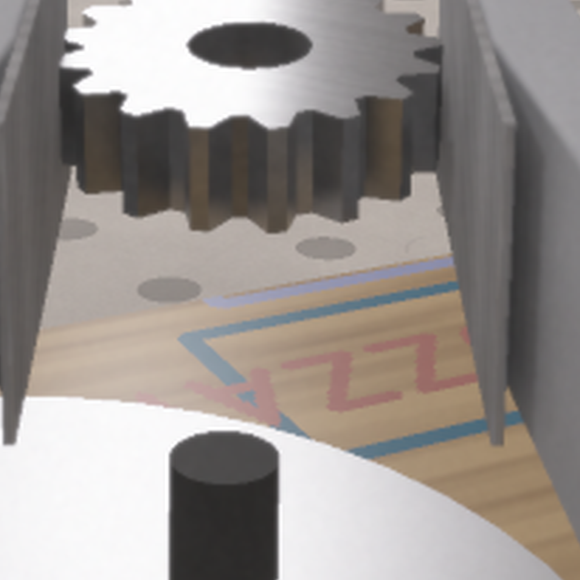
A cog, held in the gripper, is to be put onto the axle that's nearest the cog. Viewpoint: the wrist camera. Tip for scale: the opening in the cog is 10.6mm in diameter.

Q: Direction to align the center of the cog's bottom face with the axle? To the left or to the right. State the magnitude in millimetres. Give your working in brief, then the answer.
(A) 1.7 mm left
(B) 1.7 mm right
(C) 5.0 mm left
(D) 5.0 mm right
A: Leading end at [249, 141], axle at [224, 456]
Gap along the axis ≈ 30.7 mm
Pushed straight on, it lands at [243, 481]
Its miss has a component of 19.5 px to the right
Scale that way ≈ 11.32 px/mm
Offset = 19.5 / 11.32 = 1.7 mm
Answer: A
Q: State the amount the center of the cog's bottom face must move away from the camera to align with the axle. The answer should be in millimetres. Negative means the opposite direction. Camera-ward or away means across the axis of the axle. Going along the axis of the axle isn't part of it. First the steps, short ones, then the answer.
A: Leading end at [249, 141], axle at [224, 456]
Gap along the axis ≈ 30.7 mm
Pushed straight on, it lands at [243, 481]
Its miss has a component of 24.9 px nearer to the camera
Scale that way ≈ 5.56 px/mm
Offset = 24.9 / 5.56 = 4.5 mm
Answer: 4.5
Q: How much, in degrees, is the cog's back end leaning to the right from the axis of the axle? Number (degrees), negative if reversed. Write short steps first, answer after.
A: Leading end at [249, 141]
10 mm back along its center line: [249, 31]
If it were straight, that would be at [251, 26]
The difference has a component of 1.9 px to the left
At about 11.89 px/mm, that's 1.9 / 11.89 = 0.2 mm
Its back end leans asin(0.2 / 10) = 1° that way, so its leading end points to the right
Answer: -1
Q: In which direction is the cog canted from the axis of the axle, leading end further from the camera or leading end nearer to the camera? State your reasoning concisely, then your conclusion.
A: Leading end at [249, 141]
10 mm back along its center line: [249, 31]
If it were straight, that would be at [251, 26]
The difference has a component of 3.9 px nearer to the camera
At about 3.1 px/mm, that's 3.9 / 3.1 = 1.3 mm
Its back end leans asin(1.3 / 10) = 7° that way, so its leading end points further from the camera
Answer: Further
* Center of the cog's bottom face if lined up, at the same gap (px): [229, 124]
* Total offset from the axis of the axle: 4.8 mm
